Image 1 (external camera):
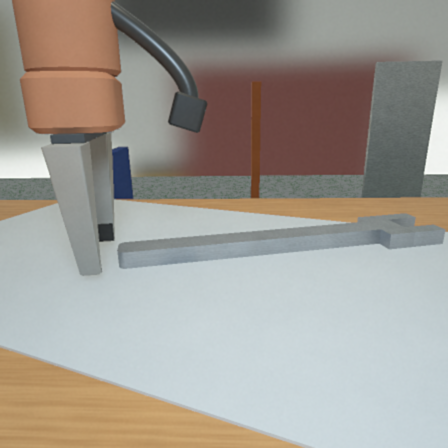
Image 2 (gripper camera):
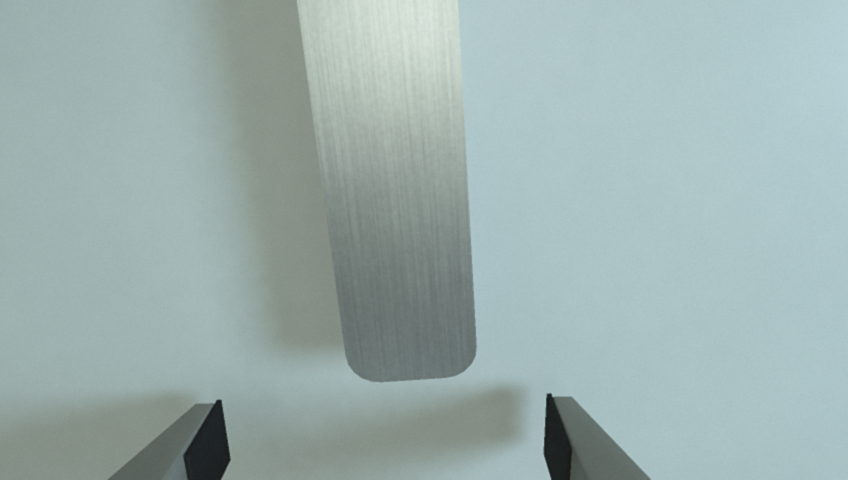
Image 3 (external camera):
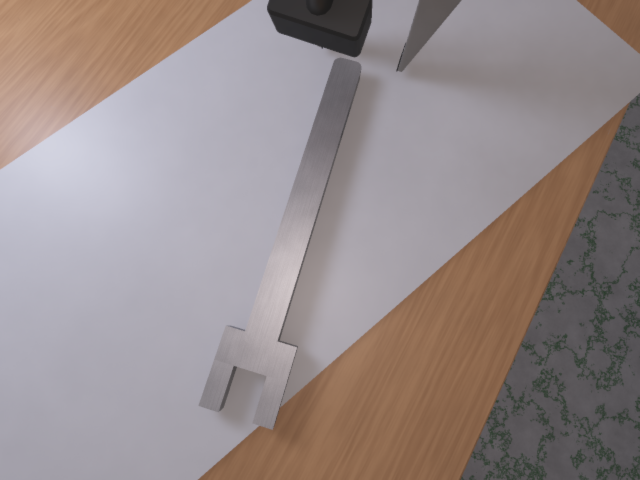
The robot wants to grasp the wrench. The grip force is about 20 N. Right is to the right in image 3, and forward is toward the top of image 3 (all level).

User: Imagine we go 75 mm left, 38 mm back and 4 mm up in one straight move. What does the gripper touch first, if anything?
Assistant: The wrench
